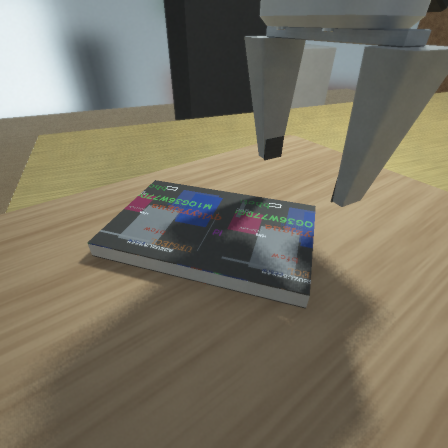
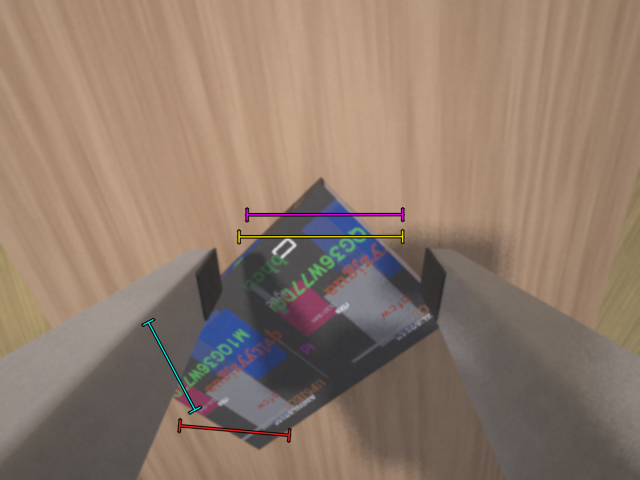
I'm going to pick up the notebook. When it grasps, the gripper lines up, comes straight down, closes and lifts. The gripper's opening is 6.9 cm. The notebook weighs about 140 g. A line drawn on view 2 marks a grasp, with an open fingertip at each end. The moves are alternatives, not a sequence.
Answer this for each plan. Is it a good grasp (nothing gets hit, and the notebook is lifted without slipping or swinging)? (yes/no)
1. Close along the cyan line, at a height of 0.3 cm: no
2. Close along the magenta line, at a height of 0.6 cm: no
